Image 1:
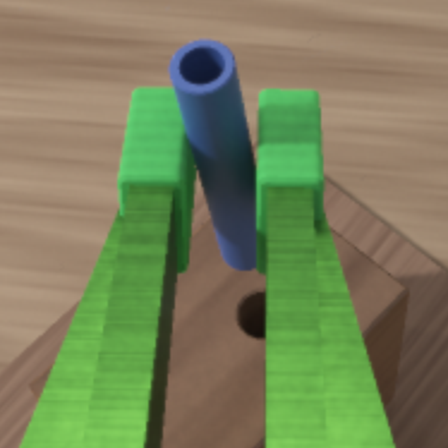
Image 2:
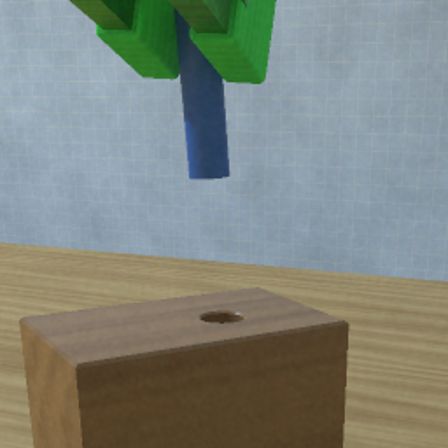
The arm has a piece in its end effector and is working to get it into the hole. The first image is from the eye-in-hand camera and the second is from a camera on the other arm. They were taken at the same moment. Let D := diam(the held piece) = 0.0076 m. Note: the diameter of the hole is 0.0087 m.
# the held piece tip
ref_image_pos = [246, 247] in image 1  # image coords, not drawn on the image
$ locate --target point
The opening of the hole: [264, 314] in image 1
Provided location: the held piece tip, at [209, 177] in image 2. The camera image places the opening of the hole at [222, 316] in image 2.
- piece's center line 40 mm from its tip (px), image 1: [210, 98]
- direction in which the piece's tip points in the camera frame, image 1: [0.10, 0.52, 0.85]
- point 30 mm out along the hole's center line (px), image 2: [220, 158]
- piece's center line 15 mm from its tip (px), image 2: [202, 89]
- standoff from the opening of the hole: 26.8 mm
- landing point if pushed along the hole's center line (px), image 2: [212, 318]
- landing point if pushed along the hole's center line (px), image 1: [254, 323]
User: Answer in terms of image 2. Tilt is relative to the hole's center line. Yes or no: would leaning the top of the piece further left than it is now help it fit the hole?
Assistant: no
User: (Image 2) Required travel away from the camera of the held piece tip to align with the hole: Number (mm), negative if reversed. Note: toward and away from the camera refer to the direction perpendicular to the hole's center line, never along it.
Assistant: 1.0
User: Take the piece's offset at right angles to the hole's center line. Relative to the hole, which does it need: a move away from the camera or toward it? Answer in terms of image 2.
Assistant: away
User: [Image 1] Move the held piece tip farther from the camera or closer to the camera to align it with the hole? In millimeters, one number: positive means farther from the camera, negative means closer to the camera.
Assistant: 1.4
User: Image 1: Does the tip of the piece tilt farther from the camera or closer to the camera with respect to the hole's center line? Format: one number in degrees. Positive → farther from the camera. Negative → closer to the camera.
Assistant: 2
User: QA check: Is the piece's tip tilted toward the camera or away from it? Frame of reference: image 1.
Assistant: The tip is tilted 2° away from the camera.
